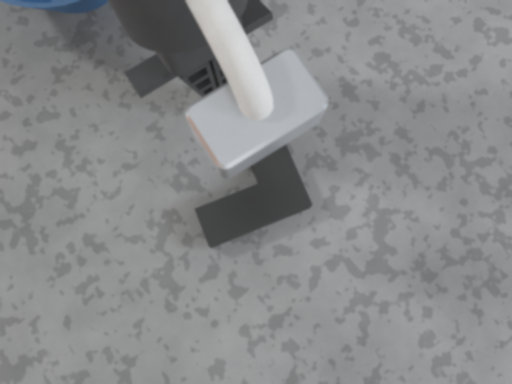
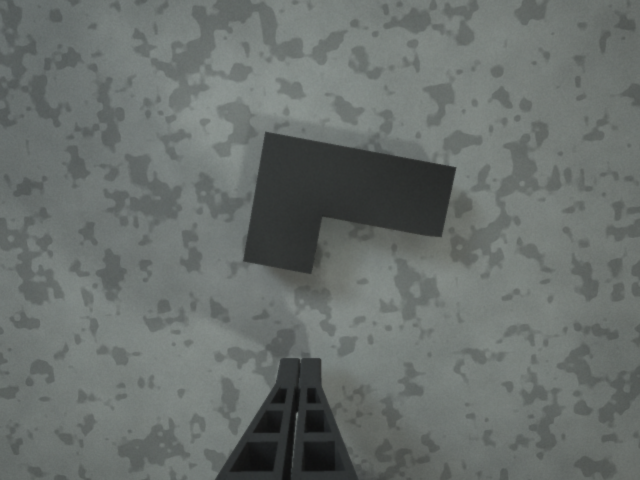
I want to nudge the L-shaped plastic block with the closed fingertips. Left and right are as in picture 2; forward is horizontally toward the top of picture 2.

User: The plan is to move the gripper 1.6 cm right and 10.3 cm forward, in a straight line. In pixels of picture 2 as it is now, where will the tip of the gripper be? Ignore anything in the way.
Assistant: (340, 121)

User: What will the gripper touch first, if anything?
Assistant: The L-shaped plastic block
